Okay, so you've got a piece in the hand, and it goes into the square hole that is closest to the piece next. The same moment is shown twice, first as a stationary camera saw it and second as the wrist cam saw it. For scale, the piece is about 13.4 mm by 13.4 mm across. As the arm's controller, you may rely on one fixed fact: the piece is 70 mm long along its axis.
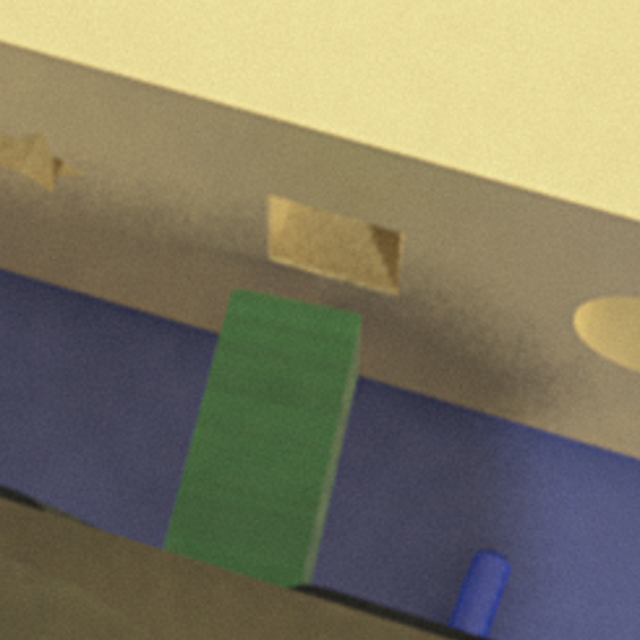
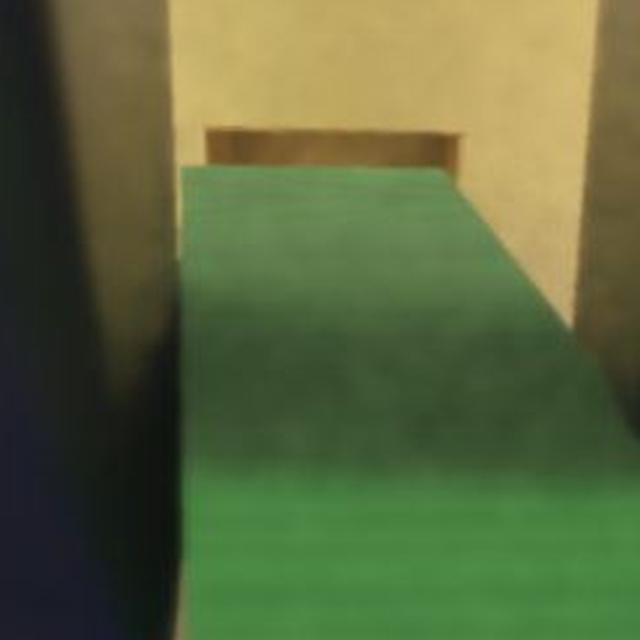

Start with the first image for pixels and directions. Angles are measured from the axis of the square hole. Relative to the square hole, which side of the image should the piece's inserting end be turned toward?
Right

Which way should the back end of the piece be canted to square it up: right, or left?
It should be canted left.

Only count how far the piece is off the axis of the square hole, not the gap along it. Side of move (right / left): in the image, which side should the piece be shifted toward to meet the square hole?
Right

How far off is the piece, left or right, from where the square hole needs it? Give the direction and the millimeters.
0.8 mm left

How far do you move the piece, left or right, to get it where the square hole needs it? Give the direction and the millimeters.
0.8 mm right
